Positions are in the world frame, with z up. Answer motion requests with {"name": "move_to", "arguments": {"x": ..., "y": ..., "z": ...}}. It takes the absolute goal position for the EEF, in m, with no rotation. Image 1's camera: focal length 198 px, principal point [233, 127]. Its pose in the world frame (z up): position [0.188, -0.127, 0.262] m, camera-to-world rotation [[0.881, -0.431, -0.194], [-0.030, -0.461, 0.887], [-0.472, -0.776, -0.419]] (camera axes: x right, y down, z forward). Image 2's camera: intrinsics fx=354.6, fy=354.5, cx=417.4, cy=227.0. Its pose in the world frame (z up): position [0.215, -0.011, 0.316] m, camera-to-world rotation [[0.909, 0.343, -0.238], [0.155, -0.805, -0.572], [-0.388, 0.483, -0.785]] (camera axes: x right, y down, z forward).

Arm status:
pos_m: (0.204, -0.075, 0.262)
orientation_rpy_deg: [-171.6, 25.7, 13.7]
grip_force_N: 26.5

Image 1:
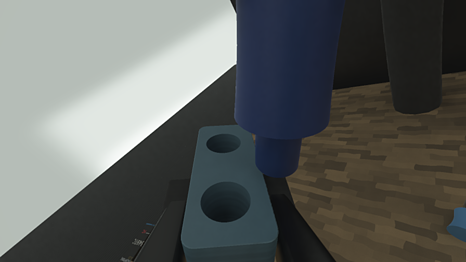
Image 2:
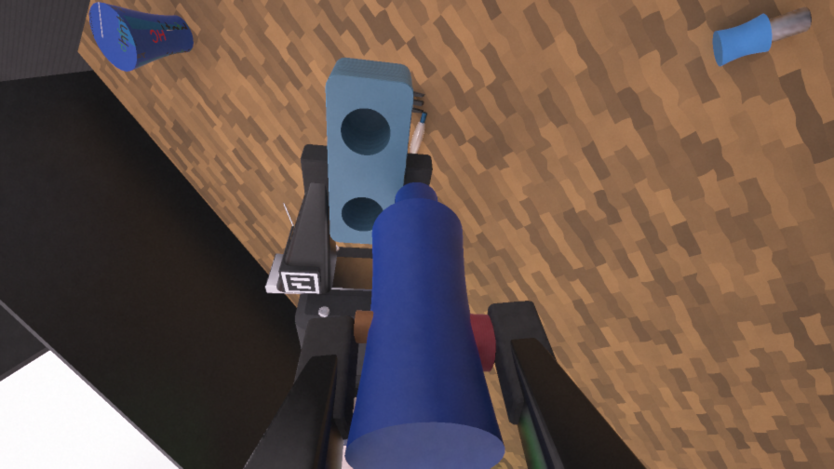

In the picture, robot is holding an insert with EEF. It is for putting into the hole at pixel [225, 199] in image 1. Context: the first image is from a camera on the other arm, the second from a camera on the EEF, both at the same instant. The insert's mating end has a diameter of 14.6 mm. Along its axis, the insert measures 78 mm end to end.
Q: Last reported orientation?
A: [-171.6, 25.7, 13.7]
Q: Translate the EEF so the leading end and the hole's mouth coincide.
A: {"name": "move_to", "arguments": {"x": 0.186, "y": -0.086, "z": 0.266}}
